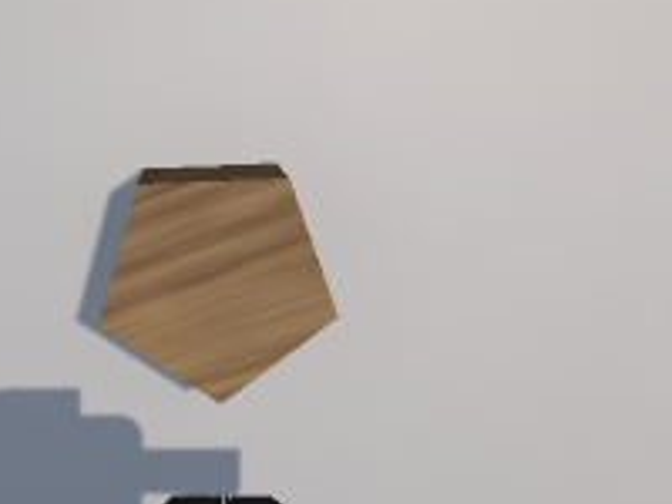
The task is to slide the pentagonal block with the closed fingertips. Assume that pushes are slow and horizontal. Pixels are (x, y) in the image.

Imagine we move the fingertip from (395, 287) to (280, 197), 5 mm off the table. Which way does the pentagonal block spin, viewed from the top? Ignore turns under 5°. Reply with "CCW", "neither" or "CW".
CCW
